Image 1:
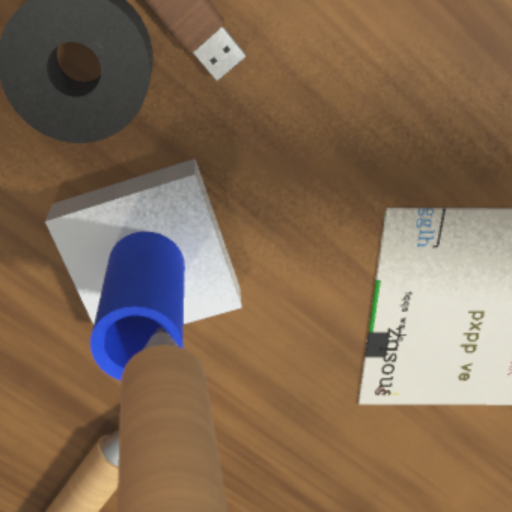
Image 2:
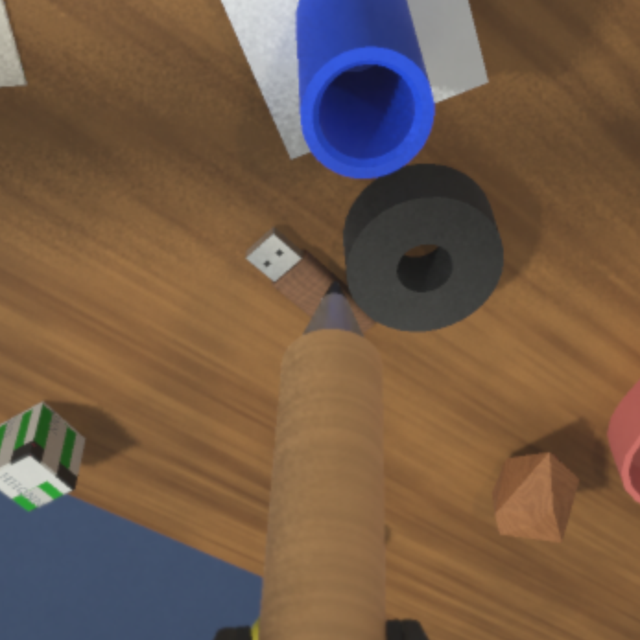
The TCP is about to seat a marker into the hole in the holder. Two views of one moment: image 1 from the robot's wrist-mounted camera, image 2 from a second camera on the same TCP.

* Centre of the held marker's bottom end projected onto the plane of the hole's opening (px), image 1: (164, 280)
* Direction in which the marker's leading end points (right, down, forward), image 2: [0.04, -0.79, 0.62]
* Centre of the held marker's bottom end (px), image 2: (334, 285)
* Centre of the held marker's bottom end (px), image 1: (160, 330)
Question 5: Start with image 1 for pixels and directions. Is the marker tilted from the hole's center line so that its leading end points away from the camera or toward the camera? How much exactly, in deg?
Away, 5°
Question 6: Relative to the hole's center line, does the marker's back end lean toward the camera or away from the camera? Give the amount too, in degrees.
Toward, 5°
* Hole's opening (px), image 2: (367, 116)
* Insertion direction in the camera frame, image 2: [-0.03, -0.74, 0.67]
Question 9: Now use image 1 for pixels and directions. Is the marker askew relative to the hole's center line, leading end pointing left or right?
Left
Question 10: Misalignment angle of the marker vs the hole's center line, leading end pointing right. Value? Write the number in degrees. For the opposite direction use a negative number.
-4
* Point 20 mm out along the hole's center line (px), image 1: (131, 388)
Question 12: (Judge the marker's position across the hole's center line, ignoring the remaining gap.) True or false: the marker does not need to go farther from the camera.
False
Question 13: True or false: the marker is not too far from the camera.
True
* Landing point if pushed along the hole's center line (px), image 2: (329, 216)
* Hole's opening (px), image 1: (136, 346)
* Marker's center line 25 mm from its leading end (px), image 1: (164, 386)
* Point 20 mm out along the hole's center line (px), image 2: (375, 165)
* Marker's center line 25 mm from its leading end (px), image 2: (331, 374)
